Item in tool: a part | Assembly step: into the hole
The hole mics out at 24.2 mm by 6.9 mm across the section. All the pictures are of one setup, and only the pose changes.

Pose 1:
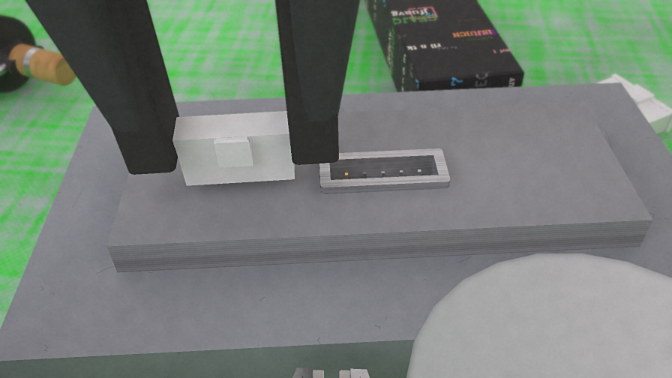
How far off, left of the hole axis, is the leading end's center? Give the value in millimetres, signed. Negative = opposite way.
32.1

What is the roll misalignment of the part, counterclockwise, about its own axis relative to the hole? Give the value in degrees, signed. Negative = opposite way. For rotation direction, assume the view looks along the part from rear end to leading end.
1

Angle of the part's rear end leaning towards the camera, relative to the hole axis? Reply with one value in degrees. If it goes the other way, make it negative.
5

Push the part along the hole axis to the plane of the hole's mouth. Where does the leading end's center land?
[241, 174]

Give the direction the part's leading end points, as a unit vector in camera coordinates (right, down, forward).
[0.02, 0.67, 0.74]

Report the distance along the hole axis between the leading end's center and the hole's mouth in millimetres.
0.5 mm

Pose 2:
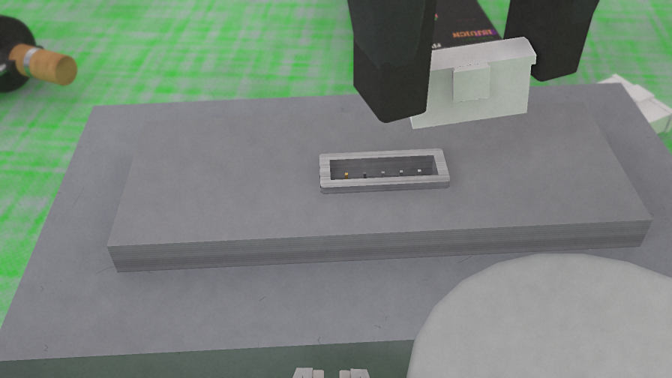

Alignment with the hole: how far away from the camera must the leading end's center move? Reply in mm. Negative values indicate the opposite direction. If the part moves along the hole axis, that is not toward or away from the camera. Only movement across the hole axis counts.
-4.9

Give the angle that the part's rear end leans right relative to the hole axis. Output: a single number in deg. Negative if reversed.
-6

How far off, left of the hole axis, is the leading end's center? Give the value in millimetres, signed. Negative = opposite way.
-16.9

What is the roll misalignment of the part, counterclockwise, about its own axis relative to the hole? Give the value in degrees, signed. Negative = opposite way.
1

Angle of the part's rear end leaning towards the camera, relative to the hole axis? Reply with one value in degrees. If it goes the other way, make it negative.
2

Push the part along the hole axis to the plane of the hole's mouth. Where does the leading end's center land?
[458, 160]

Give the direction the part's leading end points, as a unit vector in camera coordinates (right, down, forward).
[0.14, 0.72, 0.68]

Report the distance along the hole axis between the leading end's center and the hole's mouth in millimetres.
13.4 mm

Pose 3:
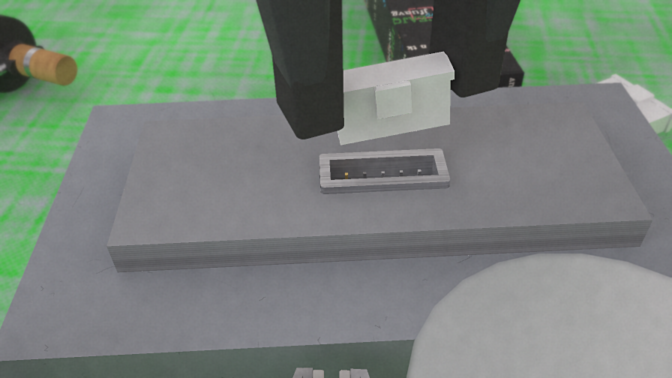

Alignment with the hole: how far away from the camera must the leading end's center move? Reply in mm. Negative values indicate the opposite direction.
-2.5

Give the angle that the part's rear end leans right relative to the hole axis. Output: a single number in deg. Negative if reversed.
-6

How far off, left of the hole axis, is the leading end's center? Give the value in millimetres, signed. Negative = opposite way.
-1.6

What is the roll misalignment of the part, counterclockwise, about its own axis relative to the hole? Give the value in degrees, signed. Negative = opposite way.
5

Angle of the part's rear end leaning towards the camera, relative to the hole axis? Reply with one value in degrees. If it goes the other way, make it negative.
4

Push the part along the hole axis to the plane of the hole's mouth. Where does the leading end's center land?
[390, 160]

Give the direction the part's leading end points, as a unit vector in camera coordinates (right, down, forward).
[0.12, 0.68, 0.72]

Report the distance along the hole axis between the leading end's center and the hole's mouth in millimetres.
10.0 mm

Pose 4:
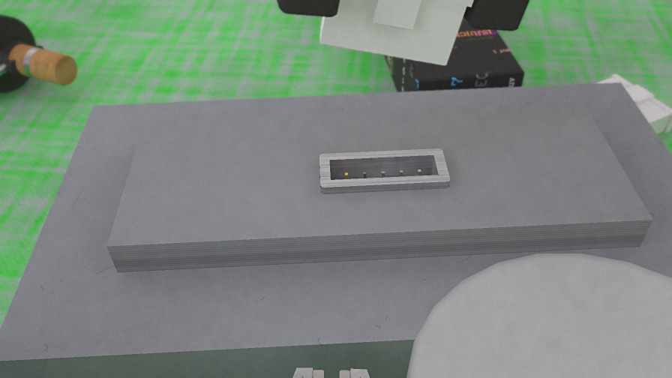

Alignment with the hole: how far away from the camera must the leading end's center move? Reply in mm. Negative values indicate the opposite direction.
2.2

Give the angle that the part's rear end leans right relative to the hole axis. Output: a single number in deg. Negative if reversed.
12

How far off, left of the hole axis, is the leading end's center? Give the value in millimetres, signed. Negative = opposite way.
1.1

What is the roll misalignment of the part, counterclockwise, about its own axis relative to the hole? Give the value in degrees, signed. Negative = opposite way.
-3

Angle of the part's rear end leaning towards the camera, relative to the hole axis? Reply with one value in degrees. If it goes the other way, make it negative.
-3

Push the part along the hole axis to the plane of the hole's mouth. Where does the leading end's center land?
[378, 173]

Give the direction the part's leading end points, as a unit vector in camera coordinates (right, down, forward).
[-0.19, 0.74, 0.65]

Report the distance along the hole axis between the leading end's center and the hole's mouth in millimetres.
32.1 mm

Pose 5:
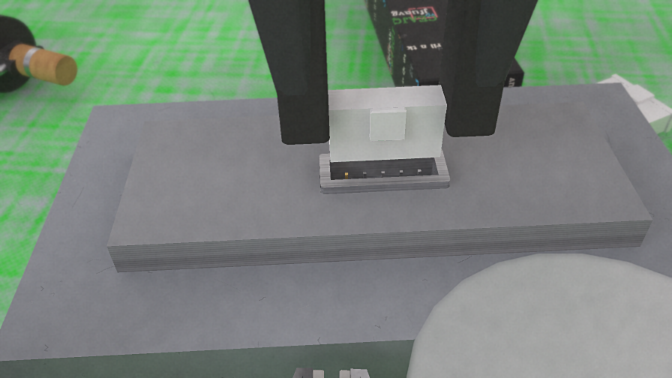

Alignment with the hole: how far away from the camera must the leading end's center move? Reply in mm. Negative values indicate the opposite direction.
0.0

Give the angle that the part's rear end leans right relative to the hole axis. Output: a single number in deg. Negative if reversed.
0

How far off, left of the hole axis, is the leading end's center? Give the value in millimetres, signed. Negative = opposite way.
0.0

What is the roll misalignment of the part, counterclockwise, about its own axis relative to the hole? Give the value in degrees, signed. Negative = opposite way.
0

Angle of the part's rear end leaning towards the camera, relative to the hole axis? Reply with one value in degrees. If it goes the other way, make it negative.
0

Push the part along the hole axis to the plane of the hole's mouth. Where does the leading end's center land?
[383, 167]

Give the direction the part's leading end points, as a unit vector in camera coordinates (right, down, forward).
[0.02, 0.73, 0.68]

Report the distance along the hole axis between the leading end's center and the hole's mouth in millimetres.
4.8 mm

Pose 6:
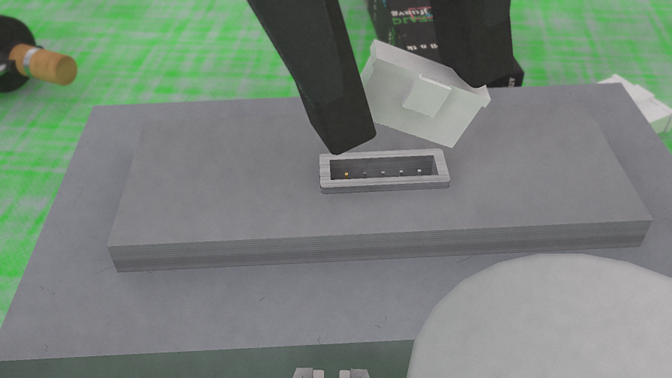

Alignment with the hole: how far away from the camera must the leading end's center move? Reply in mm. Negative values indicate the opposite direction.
-0.9

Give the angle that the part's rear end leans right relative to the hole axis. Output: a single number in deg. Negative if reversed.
24

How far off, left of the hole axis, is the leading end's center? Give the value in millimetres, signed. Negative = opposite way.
-3.3

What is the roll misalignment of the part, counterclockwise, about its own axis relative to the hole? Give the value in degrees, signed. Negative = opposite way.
-2

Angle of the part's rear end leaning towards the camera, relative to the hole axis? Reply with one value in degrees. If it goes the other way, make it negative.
-3

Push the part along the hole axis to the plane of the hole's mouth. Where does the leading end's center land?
[397, 165]

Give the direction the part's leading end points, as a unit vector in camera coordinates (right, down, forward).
[-0.39, 0.68, 0.62]

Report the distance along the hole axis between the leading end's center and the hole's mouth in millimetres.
12.1 mm
